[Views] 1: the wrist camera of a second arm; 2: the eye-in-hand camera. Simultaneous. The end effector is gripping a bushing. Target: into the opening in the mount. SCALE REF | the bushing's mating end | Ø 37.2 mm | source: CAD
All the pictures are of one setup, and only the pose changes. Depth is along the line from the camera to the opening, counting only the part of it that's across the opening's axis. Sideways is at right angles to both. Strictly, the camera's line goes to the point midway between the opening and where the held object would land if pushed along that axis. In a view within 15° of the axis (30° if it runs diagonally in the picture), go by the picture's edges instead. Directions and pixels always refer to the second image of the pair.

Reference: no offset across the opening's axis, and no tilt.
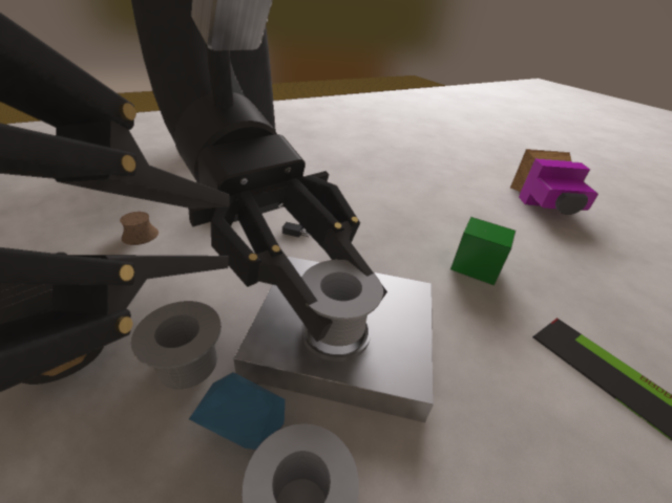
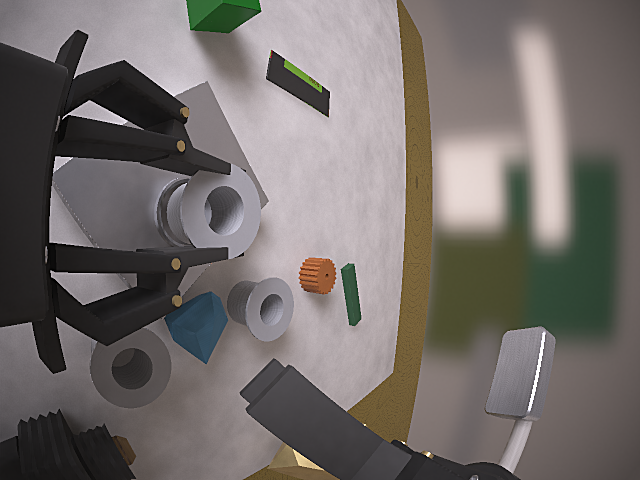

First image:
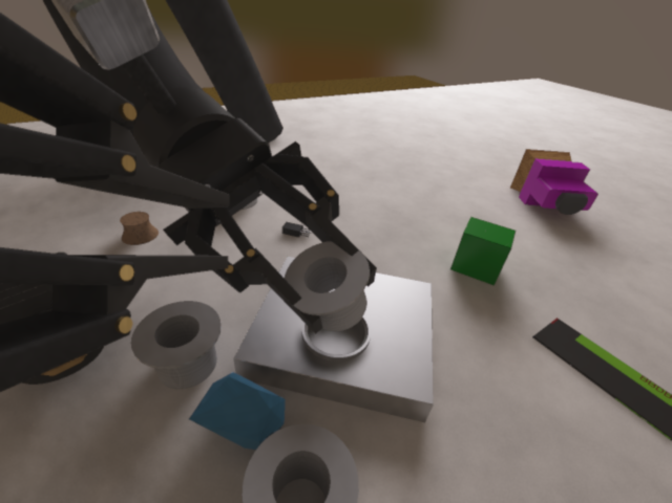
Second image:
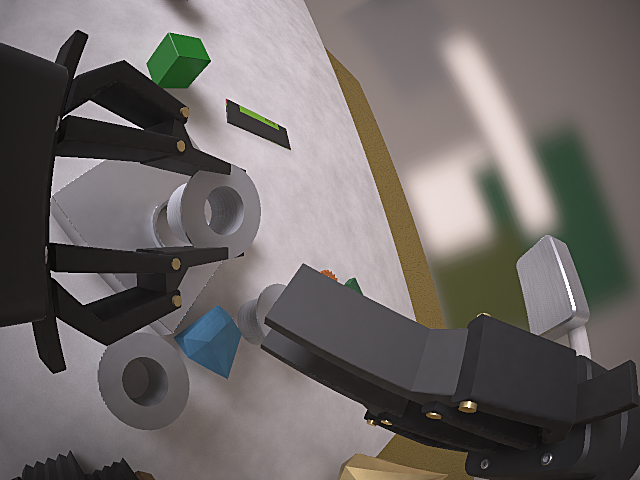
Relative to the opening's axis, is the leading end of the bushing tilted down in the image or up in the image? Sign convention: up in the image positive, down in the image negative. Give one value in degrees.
16
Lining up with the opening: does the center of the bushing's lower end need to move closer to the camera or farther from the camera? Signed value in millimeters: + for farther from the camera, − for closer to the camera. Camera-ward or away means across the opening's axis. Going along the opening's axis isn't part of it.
1
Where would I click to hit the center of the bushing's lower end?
[194, 213]

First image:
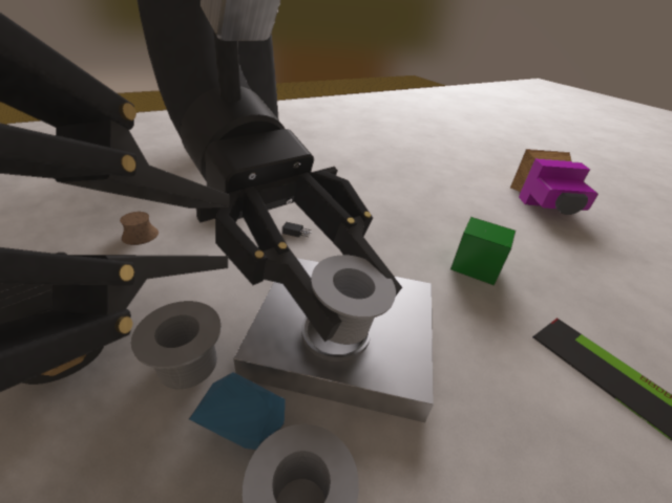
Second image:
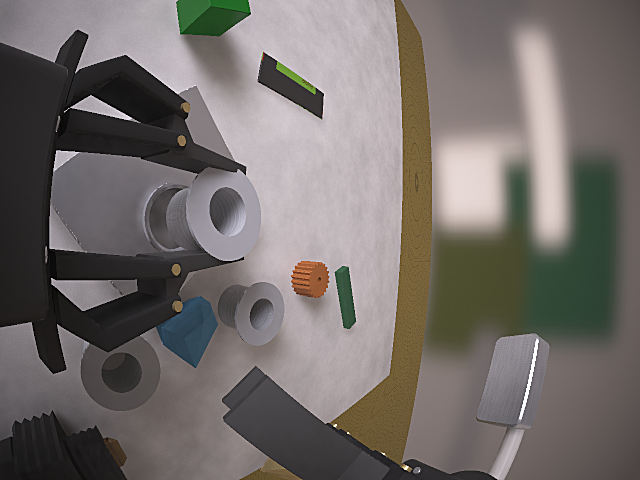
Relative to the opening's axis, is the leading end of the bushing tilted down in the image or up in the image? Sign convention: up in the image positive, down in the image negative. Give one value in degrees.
-5
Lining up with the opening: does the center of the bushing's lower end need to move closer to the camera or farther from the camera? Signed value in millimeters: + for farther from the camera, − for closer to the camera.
-4
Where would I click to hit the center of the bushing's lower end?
[192, 219]

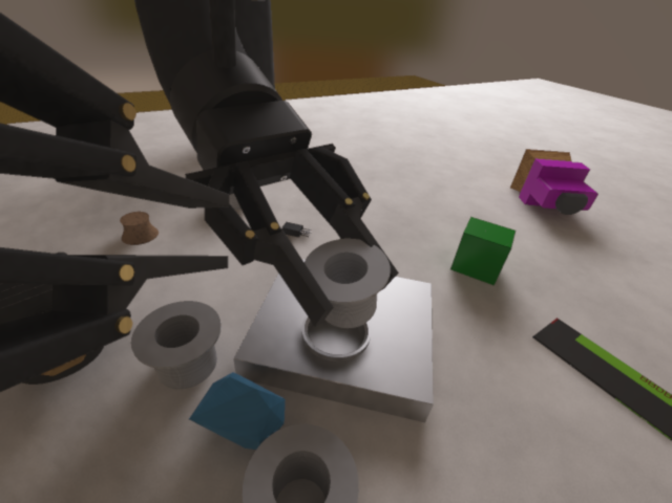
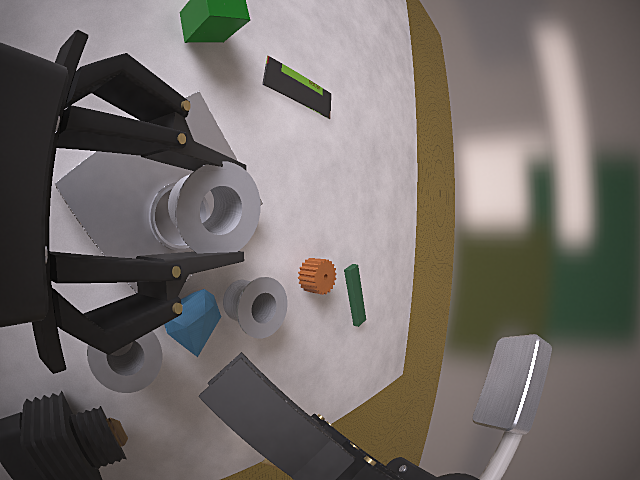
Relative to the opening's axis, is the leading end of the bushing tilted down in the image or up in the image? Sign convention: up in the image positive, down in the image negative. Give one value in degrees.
9
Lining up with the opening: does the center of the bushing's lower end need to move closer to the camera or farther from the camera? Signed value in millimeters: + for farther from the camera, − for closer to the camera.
-2
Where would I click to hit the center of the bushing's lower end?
[196, 204]
